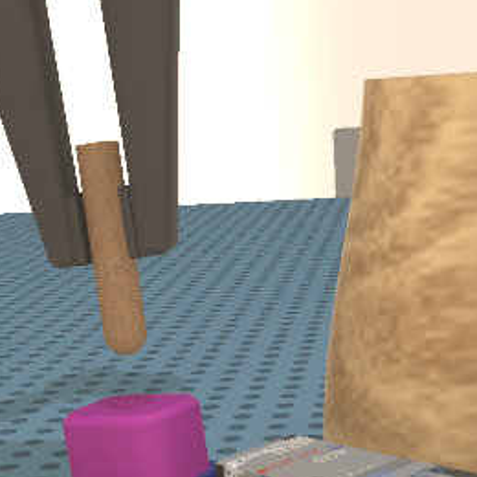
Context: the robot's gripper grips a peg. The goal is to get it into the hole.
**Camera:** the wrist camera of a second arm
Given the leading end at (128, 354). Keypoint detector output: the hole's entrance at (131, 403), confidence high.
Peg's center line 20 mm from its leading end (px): (115, 268)
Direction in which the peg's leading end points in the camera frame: [0.14, 0.98, 0.13]
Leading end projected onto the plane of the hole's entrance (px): (136, 399)
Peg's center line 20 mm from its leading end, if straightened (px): (114, 268)

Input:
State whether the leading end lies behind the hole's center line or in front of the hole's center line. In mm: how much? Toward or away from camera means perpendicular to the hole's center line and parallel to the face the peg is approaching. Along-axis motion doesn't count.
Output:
Unclear from this view: probably between 2.0 mm behind and 12.0 mm behind. A closer look or another angle would help.
